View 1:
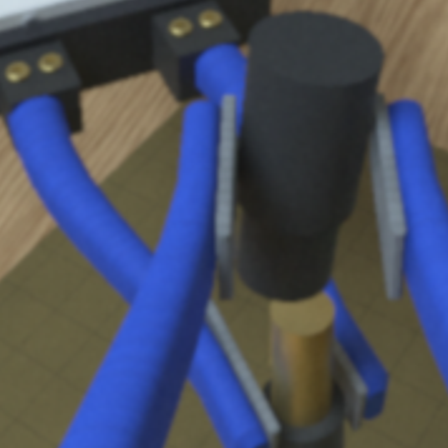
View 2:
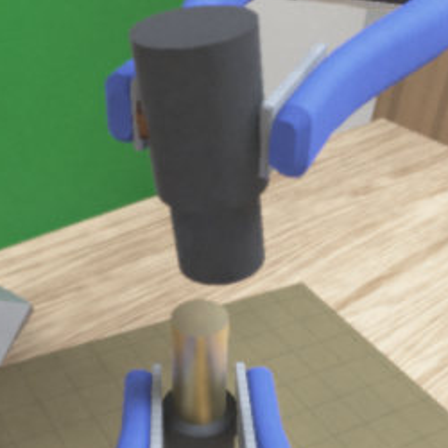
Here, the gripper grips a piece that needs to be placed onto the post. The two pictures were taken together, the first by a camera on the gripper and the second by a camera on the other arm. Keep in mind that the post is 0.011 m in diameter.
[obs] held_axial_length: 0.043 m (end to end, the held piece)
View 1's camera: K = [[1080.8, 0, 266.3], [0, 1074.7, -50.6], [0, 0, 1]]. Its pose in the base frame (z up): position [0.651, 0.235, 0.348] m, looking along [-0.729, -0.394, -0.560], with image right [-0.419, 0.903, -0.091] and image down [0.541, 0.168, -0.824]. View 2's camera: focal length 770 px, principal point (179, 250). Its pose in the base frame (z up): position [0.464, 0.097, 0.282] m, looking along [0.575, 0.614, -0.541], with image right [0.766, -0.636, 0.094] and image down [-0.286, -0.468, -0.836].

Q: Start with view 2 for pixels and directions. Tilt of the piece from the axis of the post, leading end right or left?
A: right

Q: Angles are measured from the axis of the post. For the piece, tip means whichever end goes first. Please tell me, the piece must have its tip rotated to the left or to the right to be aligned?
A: To the left.

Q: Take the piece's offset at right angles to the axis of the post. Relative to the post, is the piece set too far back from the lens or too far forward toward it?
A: Too far back from the lens, 1.1 mm.

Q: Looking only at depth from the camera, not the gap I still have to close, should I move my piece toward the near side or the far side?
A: Toward the near side.

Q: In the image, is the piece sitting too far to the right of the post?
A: Yes

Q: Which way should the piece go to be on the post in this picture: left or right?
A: left

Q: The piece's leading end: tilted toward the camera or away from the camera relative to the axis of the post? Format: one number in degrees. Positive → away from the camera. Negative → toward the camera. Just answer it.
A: -1
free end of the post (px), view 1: (302, 309)
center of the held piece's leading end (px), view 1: (283, 267)
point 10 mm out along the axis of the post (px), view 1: (302, 267)
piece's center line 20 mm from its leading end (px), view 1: (297, 172)
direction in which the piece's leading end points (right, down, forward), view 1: [-0.10, 0.88, 0.47]
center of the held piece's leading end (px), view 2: (221, 260)
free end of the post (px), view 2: (199, 317)
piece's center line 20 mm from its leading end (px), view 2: (209, 162)
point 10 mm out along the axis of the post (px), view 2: (199, 275)
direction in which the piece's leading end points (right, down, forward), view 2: [0.13, 0.82, 0.55]
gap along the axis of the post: 12.7 mm
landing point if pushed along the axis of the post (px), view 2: (220, 314)
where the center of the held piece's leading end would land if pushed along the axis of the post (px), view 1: (283, 321)
